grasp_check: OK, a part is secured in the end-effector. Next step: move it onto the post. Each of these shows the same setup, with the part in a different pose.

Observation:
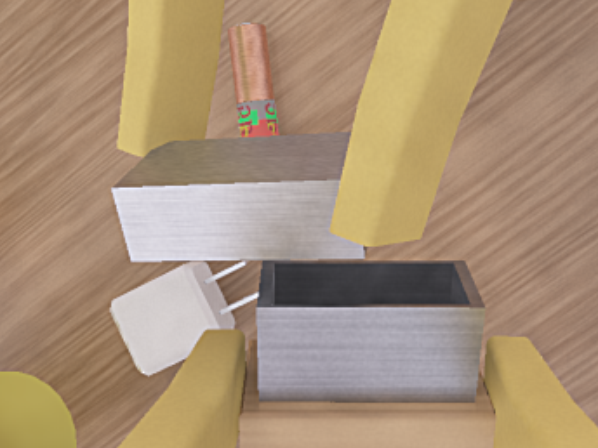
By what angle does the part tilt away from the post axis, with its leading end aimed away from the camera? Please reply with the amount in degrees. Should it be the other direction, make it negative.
3

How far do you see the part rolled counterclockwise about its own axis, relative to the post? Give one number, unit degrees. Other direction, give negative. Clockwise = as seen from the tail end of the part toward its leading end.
-12

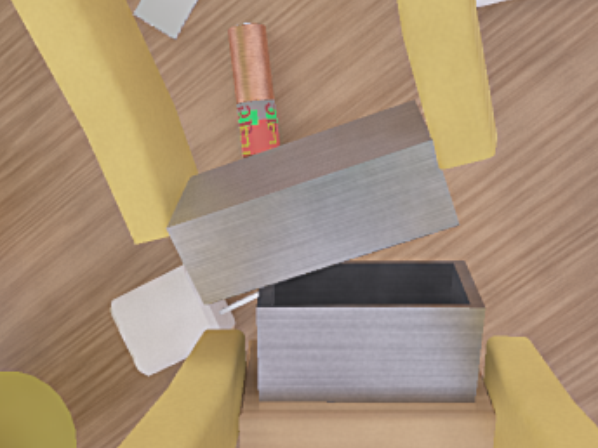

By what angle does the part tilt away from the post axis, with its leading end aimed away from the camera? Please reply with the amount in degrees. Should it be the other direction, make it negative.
2

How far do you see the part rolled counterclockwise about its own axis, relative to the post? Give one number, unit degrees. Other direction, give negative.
-1

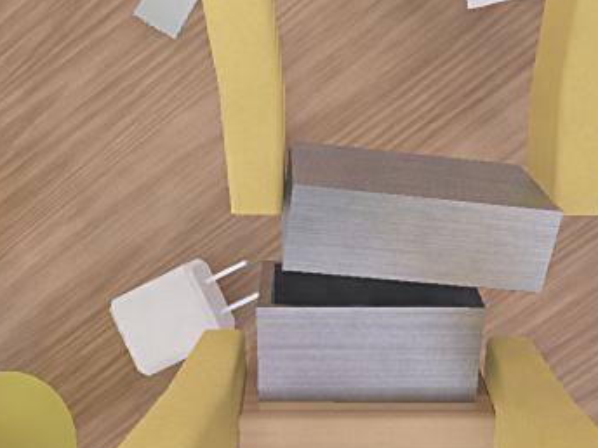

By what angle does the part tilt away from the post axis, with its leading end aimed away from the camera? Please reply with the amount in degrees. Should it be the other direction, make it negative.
-1

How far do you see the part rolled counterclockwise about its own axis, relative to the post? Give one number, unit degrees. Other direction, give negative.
2

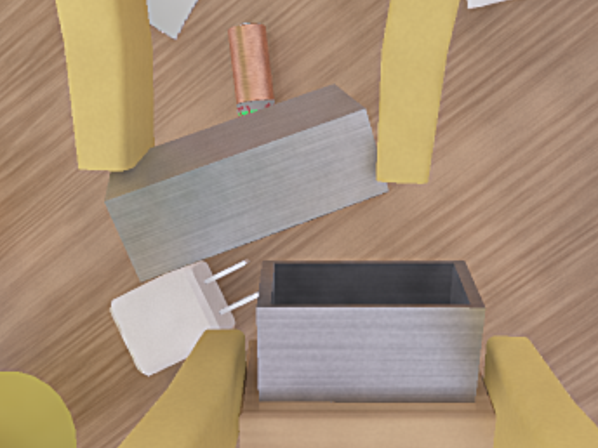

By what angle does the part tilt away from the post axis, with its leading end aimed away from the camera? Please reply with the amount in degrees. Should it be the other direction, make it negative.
1

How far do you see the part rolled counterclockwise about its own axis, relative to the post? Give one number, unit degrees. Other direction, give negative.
12

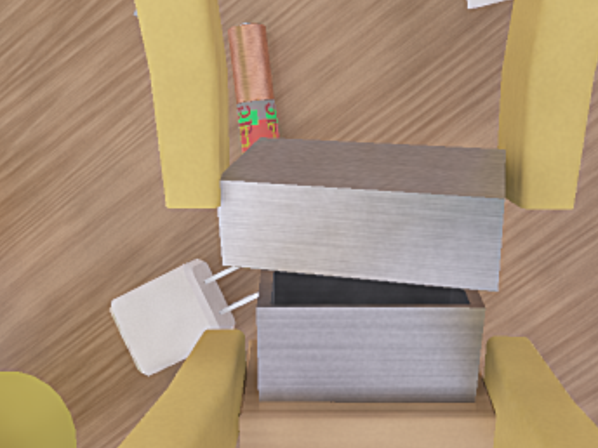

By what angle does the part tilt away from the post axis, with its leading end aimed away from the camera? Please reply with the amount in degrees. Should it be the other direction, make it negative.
0

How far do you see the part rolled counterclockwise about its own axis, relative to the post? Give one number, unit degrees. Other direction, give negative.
-15
